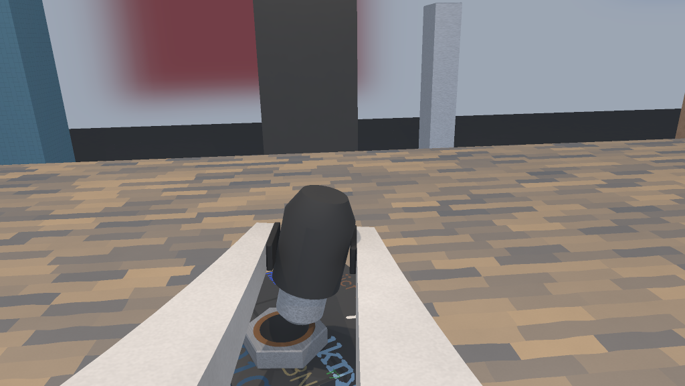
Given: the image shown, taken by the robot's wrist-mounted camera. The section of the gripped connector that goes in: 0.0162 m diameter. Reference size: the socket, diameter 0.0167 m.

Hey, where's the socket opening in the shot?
(284, 327)
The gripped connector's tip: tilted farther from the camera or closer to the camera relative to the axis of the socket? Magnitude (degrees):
3° farther
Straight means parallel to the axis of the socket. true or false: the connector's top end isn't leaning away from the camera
true
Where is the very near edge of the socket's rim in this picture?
(284, 342)
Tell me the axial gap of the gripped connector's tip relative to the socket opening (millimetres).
3.5
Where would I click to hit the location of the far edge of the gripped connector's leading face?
(297, 304)
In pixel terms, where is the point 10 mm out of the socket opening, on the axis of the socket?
(282, 301)
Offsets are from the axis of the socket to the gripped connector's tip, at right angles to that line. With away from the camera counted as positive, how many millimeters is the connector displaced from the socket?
1.5 mm
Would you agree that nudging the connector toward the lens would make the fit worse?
No
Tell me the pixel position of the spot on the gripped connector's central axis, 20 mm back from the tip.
(309, 263)
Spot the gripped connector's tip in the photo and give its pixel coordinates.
(298, 314)
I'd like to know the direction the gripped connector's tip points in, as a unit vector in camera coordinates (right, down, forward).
[-0.21, 0.92, 0.34]
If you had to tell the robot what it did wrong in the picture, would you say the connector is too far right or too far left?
I'd say it's too far right.
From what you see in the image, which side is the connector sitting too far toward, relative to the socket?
The right
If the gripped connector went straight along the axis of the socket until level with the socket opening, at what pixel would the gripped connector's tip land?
(299, 323)
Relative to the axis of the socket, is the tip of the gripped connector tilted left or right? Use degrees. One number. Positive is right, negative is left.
-13
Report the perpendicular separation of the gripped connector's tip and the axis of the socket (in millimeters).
5.2
